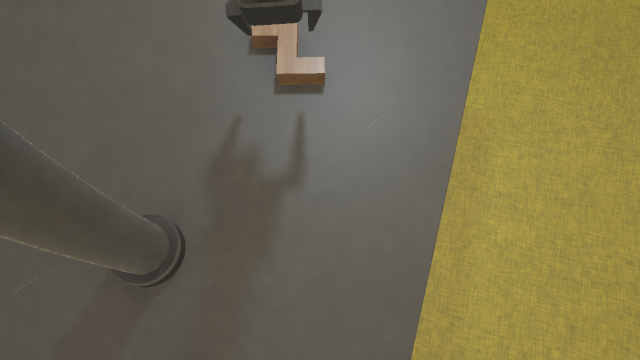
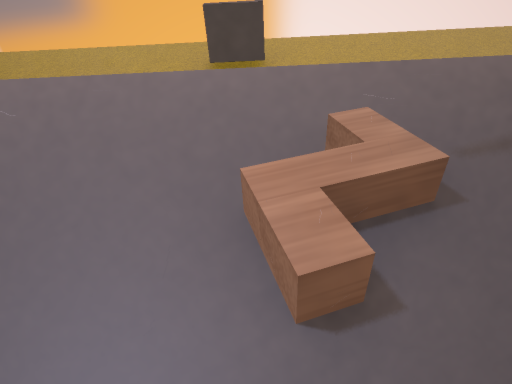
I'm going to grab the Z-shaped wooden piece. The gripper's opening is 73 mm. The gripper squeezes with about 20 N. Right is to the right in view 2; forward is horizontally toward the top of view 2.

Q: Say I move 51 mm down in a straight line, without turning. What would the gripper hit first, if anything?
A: Nothing
